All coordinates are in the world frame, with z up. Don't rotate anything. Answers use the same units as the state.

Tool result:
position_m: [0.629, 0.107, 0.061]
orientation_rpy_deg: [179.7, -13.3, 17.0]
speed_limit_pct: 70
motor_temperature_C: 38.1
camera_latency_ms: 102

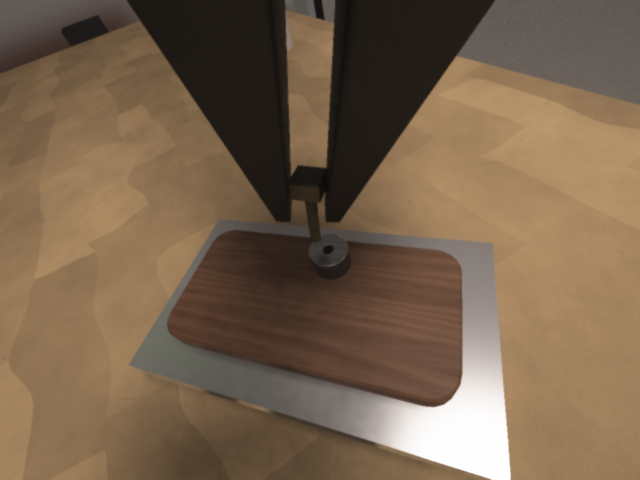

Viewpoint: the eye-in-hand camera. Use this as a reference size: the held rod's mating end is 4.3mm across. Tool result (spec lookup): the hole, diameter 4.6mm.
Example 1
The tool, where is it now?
[0.629, 0.107, 0.061]
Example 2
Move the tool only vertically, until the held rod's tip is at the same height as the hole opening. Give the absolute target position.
[0.629, 0.107, 0.054]
